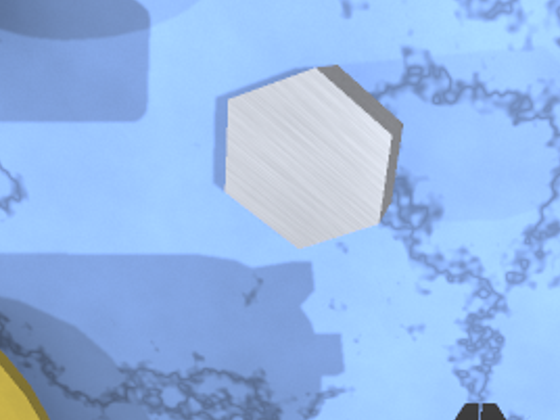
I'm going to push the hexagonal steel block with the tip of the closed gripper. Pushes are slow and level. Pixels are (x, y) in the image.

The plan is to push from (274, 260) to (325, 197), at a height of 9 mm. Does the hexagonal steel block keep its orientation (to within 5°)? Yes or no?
No
